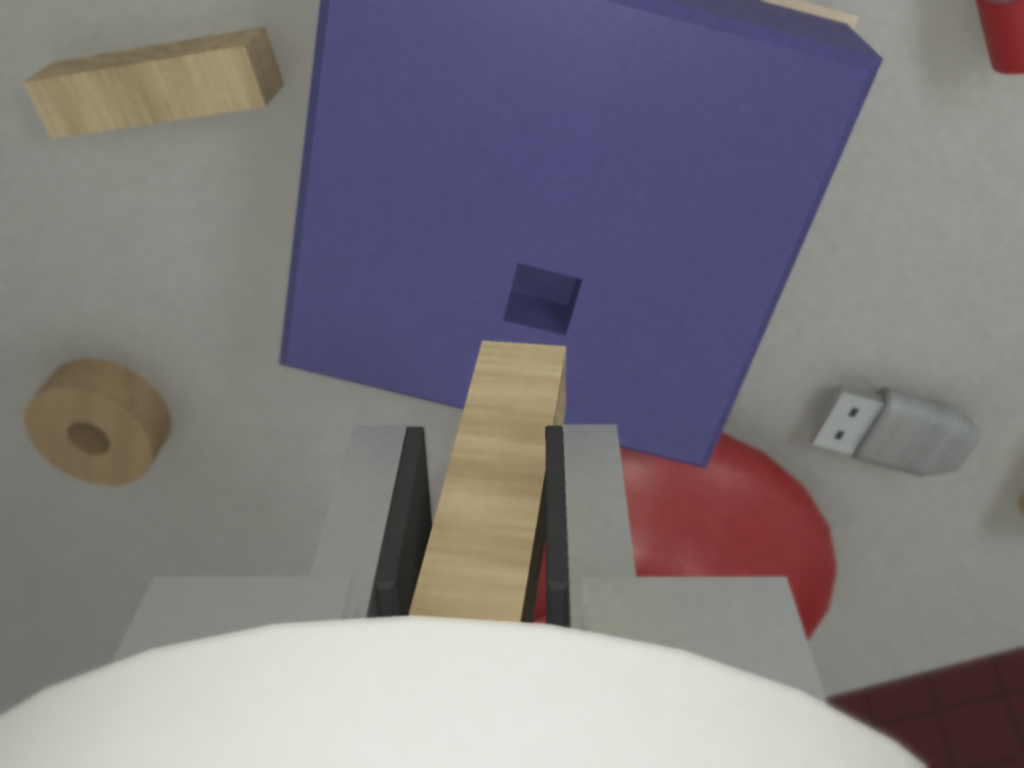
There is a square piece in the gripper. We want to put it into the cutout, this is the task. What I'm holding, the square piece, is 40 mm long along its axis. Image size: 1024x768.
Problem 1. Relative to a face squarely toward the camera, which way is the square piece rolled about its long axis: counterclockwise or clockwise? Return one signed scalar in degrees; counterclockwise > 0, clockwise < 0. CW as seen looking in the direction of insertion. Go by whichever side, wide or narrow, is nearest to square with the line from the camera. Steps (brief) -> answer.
Across its tip, its midline runs from (484, 372) to (565, 377)
Square to the camera, that would run from (484, 366) to (565, 383)
So it's rolled about 10° counterclockwise
Final answer: 10
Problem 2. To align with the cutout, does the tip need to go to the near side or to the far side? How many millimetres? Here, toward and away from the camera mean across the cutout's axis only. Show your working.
Tip at (524, 375), cutout at (542, 300)
Gap along the axis ≈ 34.5 mm
Pushed straight in, it lands at (542, 258)
Its miss has a component of 41.1 px to the near side
Scale that way ≈ 5.84 px/mm
Offset = 41.1 / 5.84 = 7.0 mm
Final answer: 7.0 mm to the far side
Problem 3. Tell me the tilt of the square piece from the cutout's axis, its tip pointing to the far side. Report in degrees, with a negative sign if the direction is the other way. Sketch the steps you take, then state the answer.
Tip at (524, 375)
30 mm back along its center line: (483, 574)
If it were straight, that would be at (499, 537)
The difference has a component of 43.2 px to the far side
At about 7.71 px/mm, that's 43.2 / 7.71 = 5.6 mm
Its tail end leans asin(5.6 / 30) = 11° that way, so its tip points to the near side
Final answer: -11
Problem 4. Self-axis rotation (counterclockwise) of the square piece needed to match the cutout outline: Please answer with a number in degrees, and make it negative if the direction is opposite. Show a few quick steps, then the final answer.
Across its tip, its midline runs from (484, 372) to (565, 377)
Matched to the cutout, that would run from (485, 364) to (564, 385)
So it's rolled about 14° counterclockwise
Final answer: -14
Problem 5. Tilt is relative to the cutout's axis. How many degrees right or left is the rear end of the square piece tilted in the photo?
2° left.
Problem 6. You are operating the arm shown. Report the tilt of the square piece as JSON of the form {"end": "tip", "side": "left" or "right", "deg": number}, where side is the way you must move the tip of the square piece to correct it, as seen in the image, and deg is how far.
{"end": "tip", "side": "left", "deg": 2}
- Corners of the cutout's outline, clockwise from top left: (517, 262), (582, 279), (565, 335), (503, 320)
